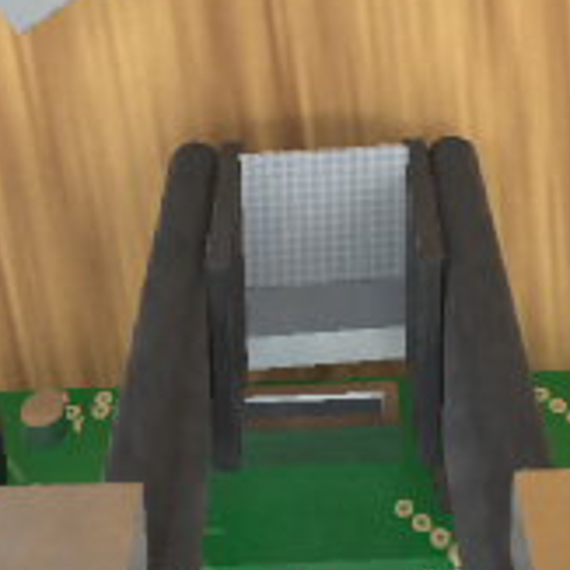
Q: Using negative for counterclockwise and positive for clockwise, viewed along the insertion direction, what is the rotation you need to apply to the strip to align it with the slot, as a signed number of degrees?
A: +4°

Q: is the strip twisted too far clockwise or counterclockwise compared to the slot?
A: counterclockwise

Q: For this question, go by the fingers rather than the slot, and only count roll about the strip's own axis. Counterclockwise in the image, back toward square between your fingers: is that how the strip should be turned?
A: No

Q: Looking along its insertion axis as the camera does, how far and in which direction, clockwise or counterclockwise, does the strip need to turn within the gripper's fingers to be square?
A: It needs to turn 4° clockwise in the fingers.

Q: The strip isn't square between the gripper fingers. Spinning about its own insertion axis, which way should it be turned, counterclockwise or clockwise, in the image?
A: clockwise

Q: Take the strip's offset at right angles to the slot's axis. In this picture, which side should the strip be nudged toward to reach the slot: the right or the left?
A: It should be nudged toward the left.

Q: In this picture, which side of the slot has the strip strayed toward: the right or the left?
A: It has strayed toward the right.
